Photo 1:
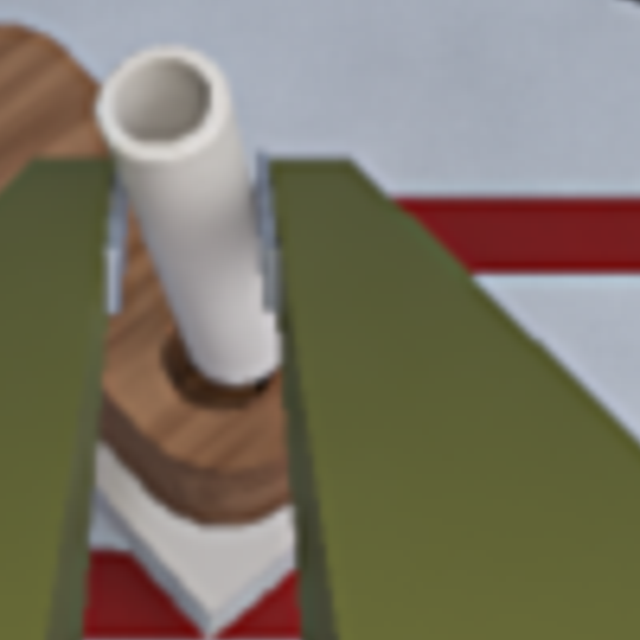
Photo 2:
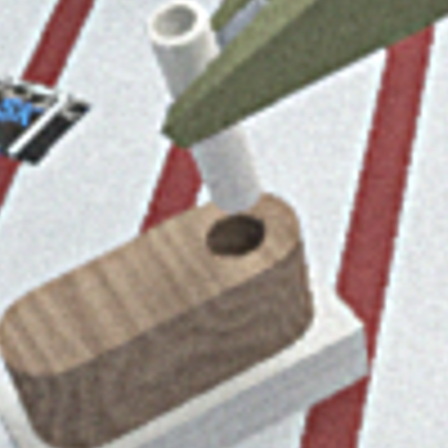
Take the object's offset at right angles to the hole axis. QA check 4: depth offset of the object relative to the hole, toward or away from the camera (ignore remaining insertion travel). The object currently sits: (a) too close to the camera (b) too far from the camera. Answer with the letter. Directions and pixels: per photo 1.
a
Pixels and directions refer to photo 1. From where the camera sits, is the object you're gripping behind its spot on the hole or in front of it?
In front
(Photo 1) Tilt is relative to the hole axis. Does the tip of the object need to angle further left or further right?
Further left
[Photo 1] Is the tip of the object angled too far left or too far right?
Too far right
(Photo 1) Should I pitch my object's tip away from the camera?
Yes.
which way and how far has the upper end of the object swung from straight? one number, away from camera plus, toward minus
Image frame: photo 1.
+1.9°
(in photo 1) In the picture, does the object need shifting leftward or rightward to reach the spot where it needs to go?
It needs shifting leftward.
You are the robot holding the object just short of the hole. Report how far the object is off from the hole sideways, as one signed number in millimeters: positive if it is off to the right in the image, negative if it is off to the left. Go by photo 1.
+2 mm
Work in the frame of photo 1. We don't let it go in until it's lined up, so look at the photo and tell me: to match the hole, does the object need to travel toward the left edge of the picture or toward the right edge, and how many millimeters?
Toward the left edge, 2 mm
